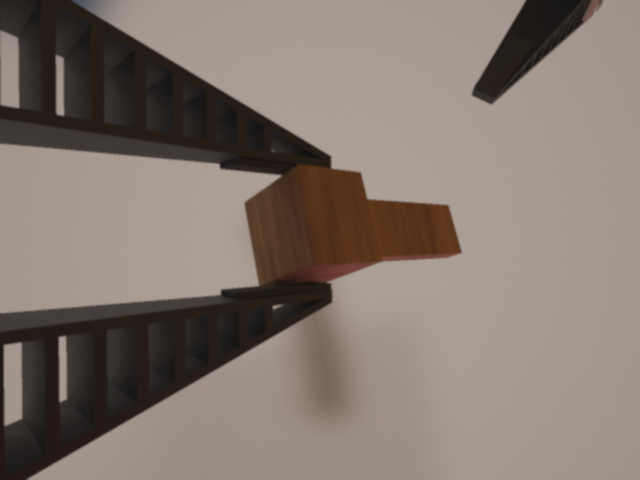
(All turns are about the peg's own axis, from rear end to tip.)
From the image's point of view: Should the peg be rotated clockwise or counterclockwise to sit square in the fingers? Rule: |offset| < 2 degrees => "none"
clockwise

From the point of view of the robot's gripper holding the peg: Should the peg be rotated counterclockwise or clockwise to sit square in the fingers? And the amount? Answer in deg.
clockwise, 17 degrees

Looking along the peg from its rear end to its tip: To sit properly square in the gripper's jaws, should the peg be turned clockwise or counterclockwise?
clockwise

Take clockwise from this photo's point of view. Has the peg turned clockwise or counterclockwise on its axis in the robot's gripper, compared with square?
counterclockwise
